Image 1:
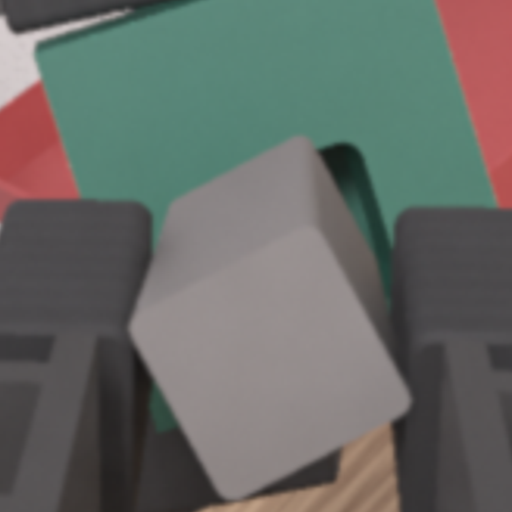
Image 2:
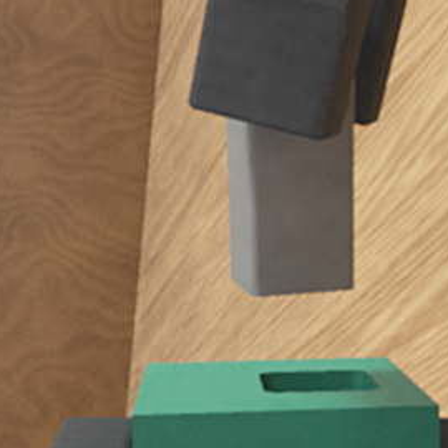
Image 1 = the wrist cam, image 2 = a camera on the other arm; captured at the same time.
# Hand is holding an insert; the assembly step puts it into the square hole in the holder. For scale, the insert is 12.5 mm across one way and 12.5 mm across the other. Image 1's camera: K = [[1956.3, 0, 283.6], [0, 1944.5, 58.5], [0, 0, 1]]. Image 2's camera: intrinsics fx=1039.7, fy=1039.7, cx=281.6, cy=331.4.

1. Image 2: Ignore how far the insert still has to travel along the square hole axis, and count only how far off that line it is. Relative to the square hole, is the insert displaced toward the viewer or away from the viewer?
Toward the viewer

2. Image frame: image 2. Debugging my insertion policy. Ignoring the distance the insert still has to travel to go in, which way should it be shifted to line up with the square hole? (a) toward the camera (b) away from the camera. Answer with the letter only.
b

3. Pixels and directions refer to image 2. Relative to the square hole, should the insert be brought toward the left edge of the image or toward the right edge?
It should be brought toward the right edge.

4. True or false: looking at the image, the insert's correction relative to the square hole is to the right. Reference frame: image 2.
True

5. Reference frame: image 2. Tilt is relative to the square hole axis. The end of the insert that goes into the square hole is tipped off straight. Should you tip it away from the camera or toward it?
toward
